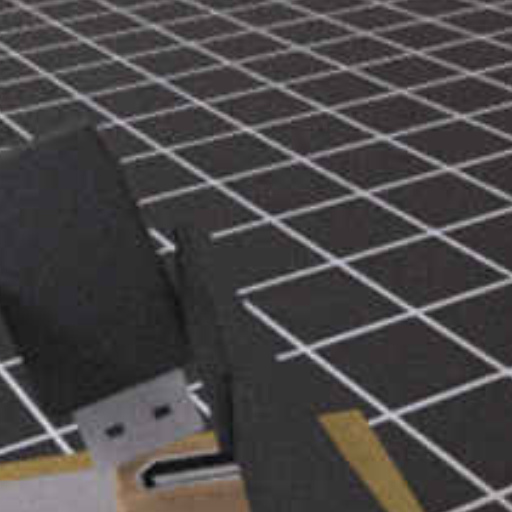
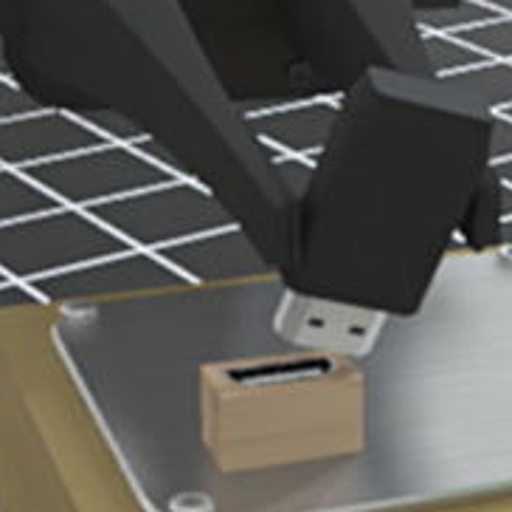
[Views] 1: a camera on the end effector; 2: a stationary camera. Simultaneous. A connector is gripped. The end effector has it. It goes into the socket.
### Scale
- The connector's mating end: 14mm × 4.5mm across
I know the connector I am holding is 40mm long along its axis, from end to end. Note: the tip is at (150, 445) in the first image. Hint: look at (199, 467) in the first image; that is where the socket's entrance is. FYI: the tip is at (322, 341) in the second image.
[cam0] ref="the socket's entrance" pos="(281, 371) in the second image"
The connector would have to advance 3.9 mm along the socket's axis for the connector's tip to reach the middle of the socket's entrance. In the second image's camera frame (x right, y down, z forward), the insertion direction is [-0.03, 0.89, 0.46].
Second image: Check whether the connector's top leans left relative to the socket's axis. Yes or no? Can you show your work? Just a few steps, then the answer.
Tip at (322, 341)
30 mm back along its center line: (402, 161)
If it were straight, that would be at (322, 135)
The difference has a component of 79.0 px right
At about 7.57 px/mm, that's 79.0 / 7.57 = 10.4 mm
Its top leans asin(10.4 / 30) = 20° that way, so its tip points left
So: no

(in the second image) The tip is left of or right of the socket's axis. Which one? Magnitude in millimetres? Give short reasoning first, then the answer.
Tip at (322, 341), socket at (281, 371)
Gap along the axis ≈ 3.9 mm
Pushed straight in, it lands at (322, 367)
Its miss has a component of 40.8 px right
Scale that way ≈ 7.19 px/mm
Offset = 40.8 / 7.19 = 5.7 mm
So: right, 5.7 mm

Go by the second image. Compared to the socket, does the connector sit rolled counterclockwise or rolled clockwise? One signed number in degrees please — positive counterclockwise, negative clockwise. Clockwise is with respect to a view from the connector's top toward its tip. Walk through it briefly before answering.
Across its tip, its midline runs from (275, 332) to (368, 350)
Matched to the socket, that would run from (276, 335) to (367, 348)
So it's rolled about 5° clockwise
So: -5

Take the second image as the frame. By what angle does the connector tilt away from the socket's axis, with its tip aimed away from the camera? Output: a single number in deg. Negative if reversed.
8
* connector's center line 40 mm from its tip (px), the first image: (24, 149)
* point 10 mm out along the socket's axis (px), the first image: (195, 396)
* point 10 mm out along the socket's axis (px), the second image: (281, 305)
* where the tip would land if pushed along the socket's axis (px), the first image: (152, 473)
